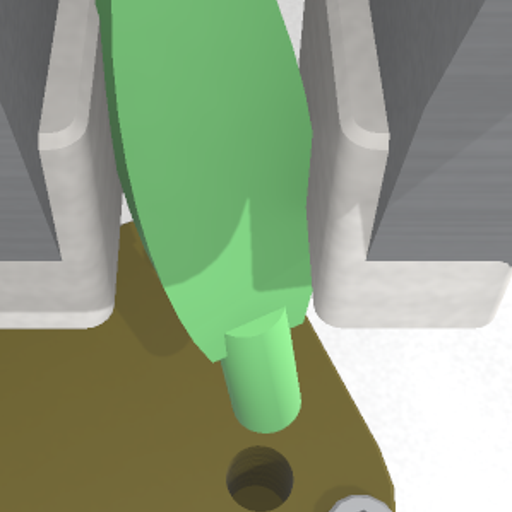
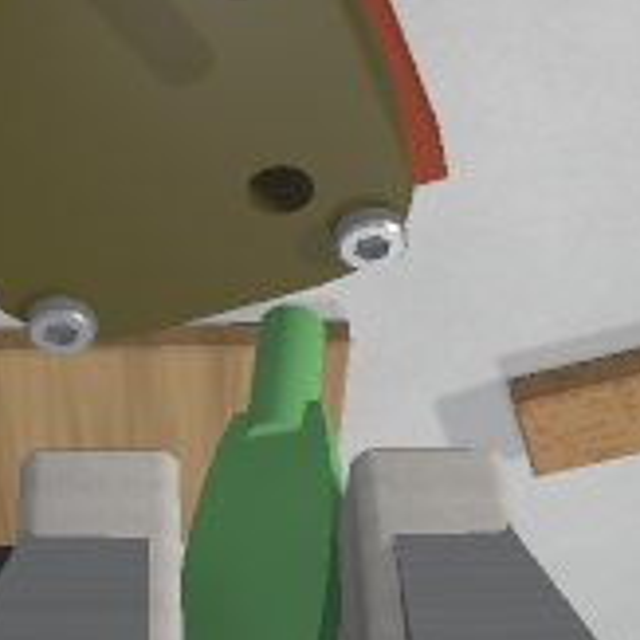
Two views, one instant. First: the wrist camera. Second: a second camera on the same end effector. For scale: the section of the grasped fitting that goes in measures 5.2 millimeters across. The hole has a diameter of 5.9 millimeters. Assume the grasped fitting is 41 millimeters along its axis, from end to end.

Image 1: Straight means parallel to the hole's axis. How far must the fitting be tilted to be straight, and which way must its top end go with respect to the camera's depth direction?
5 degrees, top end toward the camera

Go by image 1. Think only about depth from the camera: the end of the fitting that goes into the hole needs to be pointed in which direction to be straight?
Away from the camera

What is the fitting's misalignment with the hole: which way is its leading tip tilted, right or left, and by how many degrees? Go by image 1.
Right, 9 degrees
